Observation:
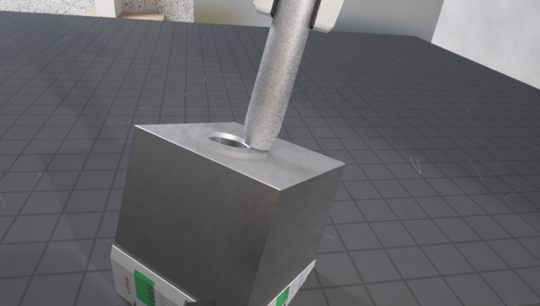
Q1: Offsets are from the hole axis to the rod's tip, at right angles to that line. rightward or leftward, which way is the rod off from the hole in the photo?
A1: rightward
